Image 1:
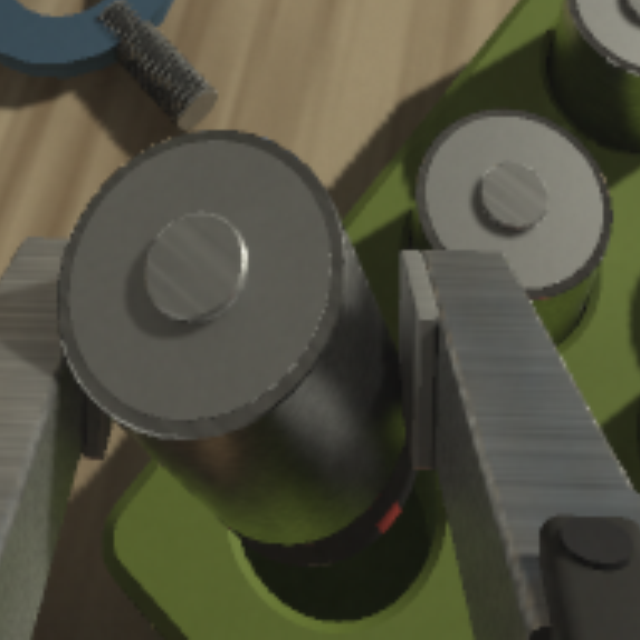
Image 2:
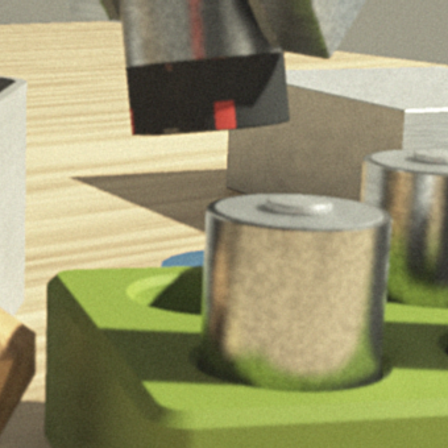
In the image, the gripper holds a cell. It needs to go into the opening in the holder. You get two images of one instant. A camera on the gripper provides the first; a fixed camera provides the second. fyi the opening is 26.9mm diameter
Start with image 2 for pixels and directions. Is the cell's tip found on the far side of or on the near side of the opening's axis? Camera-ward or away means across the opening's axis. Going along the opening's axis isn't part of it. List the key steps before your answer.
Tip at (210,129), opening at (214,293)
Gap along the axis ≈ 27.2 mm
Pushed straight in, it lands at (203,290)
Its miss has a component of 3.0 px to the far side
Scale that way ≈ 1.46 px/mm
Offset = 3.0 / 1.46 = 2.1 mm
=> far side
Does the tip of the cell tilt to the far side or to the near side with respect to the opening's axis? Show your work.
If it were straight, the cell would be seen about 82° from end-on
It's seen about 88° from end-on
Its tail end leans 88 - 82 = 6° to the far side, so its tip points to the near side
=> near side
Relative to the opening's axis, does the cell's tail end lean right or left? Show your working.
Tip at (210,129)
10 mm back along its center line: (205,67)
If it were straight, that would be at (213,67)
The difference has a component of 8.0 px left
At about 6.16 px/mm, that's 8.0 / 6.16 = 1.3 mm
Its tail end leans asin(1.3 / 10) = 7° that way, so its tip points right
=> left
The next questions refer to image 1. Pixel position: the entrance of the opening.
(334,494)
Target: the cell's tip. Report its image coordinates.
(309,431)
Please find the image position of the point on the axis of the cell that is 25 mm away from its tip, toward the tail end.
(261,362)
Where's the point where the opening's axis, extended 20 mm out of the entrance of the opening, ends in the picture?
(332,455)
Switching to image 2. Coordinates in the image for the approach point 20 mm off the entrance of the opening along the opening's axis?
(219,175)
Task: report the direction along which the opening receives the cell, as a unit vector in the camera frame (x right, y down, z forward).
[-0.04, 0.96, 0.26]
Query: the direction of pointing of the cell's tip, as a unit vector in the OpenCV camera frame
[0.09, 0.98, 0.15]
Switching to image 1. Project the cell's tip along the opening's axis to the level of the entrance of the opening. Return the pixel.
(314,487)
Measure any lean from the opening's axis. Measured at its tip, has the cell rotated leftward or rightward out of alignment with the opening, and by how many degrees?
Rightward, 10°
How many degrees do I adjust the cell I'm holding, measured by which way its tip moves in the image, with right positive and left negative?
-10°
